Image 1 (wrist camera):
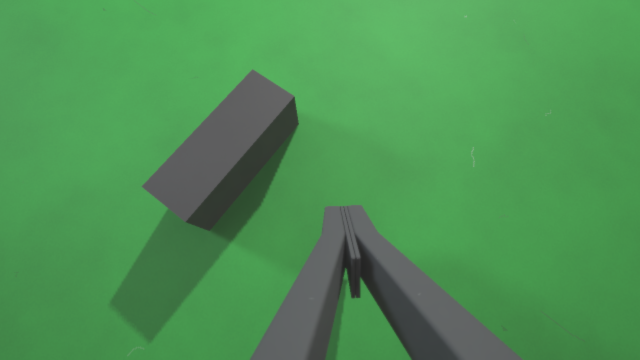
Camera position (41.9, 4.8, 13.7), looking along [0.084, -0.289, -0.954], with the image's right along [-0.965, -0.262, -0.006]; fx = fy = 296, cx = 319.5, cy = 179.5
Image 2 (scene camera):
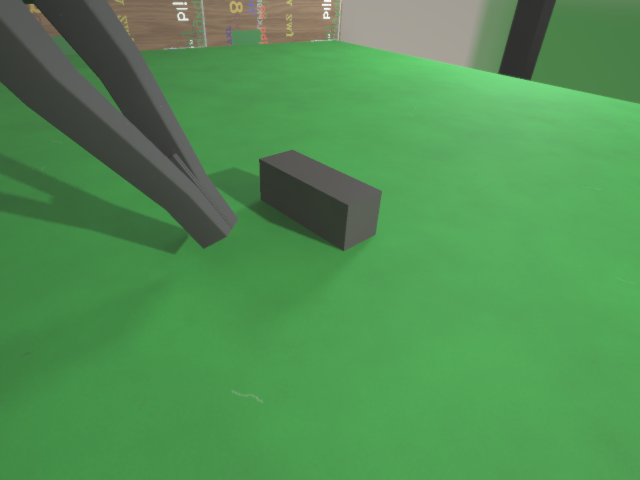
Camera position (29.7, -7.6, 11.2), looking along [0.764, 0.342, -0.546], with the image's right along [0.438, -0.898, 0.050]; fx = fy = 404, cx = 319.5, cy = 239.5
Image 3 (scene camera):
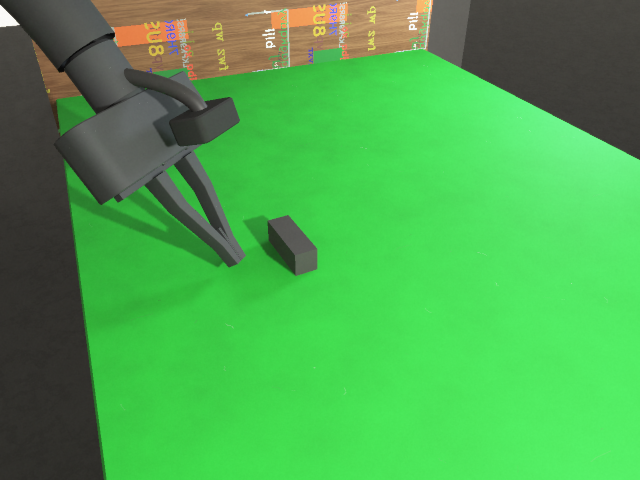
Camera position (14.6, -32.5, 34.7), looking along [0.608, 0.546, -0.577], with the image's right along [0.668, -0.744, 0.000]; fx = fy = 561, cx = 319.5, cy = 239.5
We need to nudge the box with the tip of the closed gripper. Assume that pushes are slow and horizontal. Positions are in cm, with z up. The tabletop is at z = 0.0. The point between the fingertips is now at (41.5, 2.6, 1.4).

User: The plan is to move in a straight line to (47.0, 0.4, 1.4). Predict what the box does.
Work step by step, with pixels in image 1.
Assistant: The push goes from (343, 221) to (238, 144).
In image 1, it goes mostly left.
The center of mass is at (230, 151).
The push's line passes above the center of mass.
Pushing left, above the center of mass, turns it counterclockwise.
Answer: It slides, and turns counterclockwise by about 25° (seen from above).
